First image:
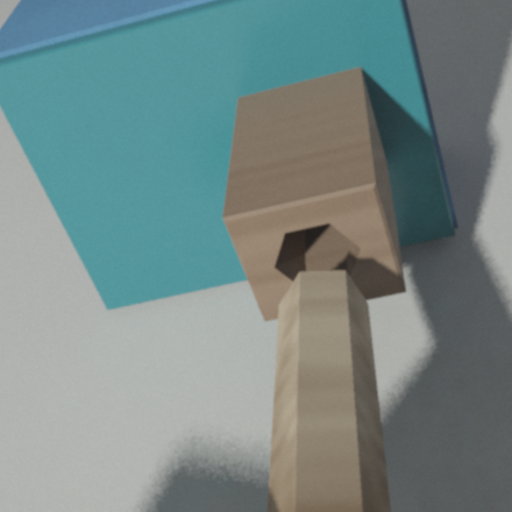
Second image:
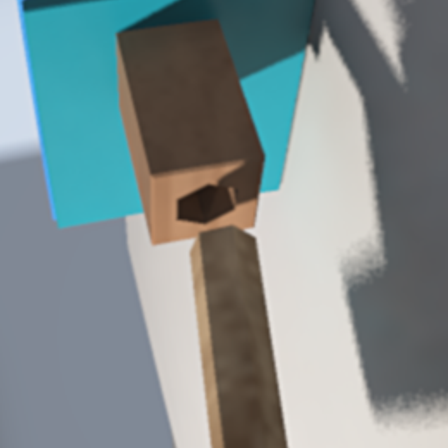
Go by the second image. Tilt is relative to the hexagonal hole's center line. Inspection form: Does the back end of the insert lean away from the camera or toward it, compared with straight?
The back end leans 3° toward the camera.

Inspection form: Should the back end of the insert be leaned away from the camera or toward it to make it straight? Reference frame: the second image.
The back end should be leaned 3° away from the camera.

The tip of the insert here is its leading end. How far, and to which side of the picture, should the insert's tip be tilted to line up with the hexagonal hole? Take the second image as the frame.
7° to the left

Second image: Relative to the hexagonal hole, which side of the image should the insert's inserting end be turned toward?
Left

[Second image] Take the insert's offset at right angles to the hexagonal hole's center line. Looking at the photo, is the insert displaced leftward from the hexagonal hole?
No

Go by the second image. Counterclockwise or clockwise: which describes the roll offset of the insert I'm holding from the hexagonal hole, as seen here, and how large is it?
Clockwise, 14°.

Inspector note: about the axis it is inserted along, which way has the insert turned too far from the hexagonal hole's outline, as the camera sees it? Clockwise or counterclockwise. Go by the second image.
clockwise

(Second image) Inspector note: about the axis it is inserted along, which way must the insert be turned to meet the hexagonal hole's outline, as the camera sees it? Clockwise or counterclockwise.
counterclockwise
